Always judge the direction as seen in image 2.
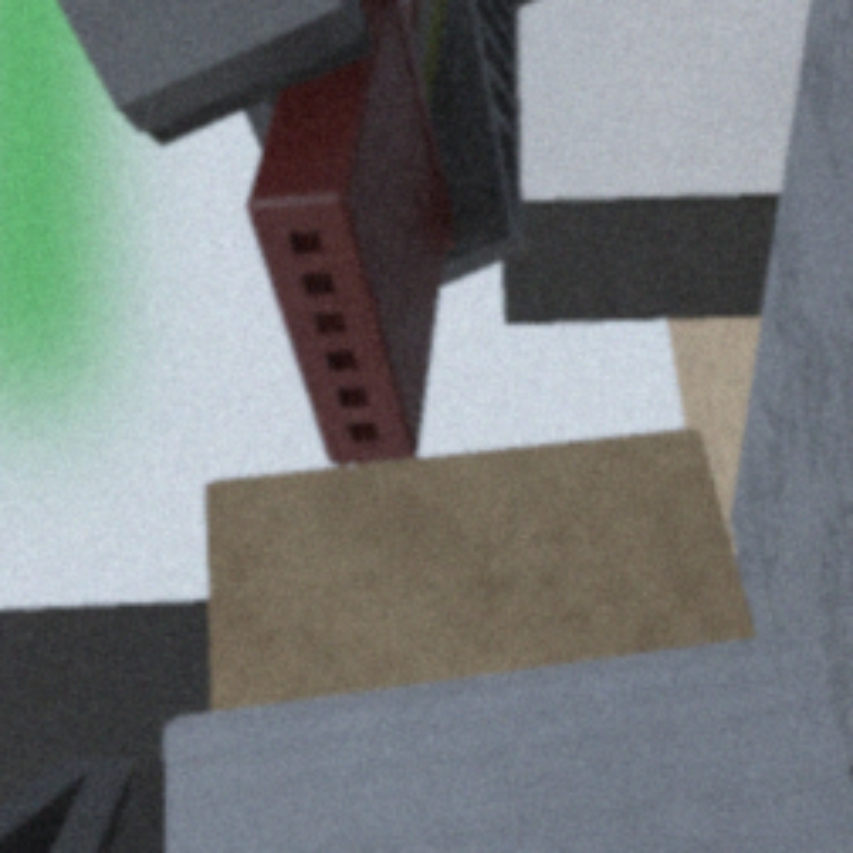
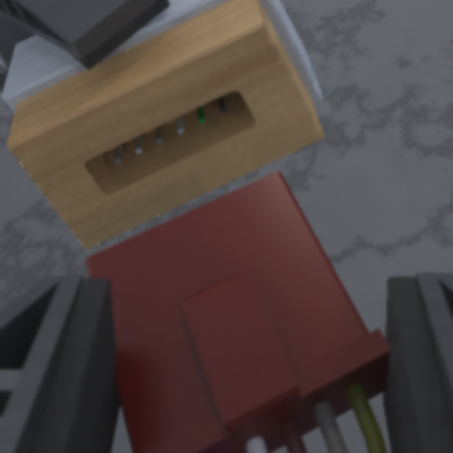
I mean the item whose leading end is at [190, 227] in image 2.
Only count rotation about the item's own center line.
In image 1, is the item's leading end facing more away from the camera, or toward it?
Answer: Toward

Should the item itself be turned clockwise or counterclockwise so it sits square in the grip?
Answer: Clockwise
